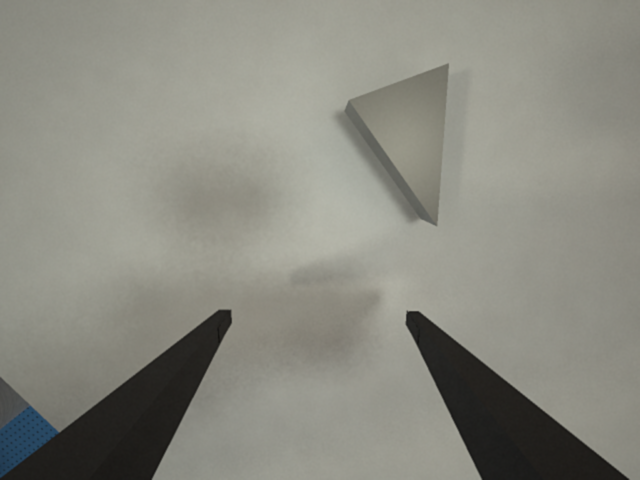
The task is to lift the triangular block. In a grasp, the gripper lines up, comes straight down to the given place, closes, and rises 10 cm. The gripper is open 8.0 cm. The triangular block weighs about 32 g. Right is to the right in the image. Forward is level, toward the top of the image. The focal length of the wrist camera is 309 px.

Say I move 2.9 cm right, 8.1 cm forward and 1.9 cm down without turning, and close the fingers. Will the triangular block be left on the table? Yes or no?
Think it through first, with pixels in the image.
Open fingertips: (295, 135) and (468, 137)
Their height above the table: 1.7 cm
Way in: clear.
The fingers overlap it by 0.8 cm from their tips.
Width at the pads: 3.3 cm
Once gripped, the pads press on it about 20° from head-on.
Weight: about 32 g
Center of mass: (404, 136), 0.1 cm horizontally from the middle of where it's gripped
The pads can hold that.
Answer: No

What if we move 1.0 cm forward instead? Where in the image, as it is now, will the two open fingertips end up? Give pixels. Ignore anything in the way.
(230, 296) and (407, 297)

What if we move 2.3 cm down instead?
(243, 296) and (394, 297)

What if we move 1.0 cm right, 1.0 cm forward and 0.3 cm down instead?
(255, 293) and (427, 294)

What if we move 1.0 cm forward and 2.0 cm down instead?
(241, 280) and (396, 281)

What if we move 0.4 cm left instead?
(222, 316) and (396, 317)

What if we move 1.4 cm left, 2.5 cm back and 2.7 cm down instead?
(223, 334) and (365, 335)
